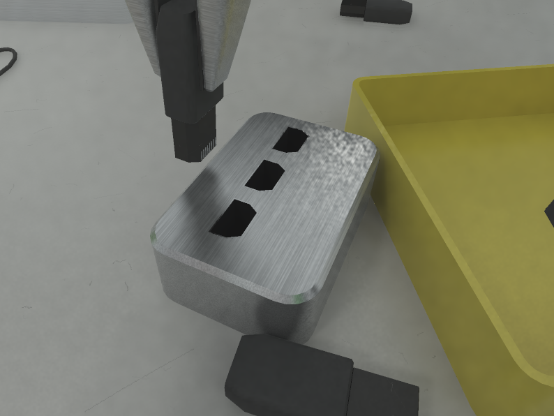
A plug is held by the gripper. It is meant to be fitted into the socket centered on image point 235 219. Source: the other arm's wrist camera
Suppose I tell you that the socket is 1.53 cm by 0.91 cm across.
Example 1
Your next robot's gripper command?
Swing the plug's back end 2° left, pivoting on its tip. Shift the plug 10.3 mm right and 26.2 mm closer to the camera. Then push it straight in.
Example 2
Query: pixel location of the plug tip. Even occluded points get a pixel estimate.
[198, 150]
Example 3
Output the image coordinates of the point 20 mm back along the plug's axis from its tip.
[194, 97]
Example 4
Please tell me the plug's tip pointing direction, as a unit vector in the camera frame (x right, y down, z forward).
[-0.03, 0.72, 0.70]
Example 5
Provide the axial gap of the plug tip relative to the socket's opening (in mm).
7.3
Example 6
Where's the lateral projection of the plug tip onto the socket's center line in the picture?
[235, 202]
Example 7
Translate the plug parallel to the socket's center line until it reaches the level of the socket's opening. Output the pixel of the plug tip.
[199, 166]
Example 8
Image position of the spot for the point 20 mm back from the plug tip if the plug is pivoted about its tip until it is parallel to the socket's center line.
[192, 97]
